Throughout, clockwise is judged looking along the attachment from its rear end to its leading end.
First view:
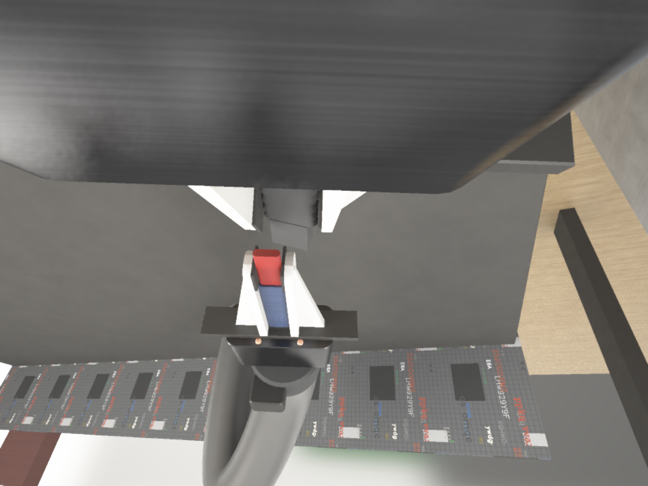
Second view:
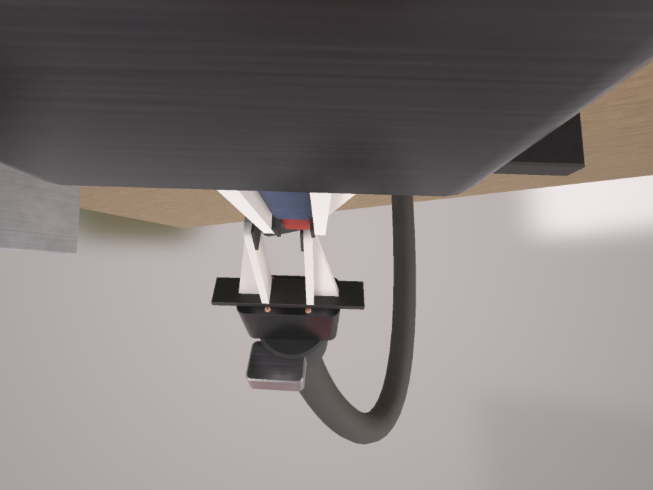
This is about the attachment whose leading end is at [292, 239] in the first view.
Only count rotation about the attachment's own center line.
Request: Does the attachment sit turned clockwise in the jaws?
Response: Yes

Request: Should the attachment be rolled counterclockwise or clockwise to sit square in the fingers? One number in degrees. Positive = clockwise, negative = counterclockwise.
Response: -13.2
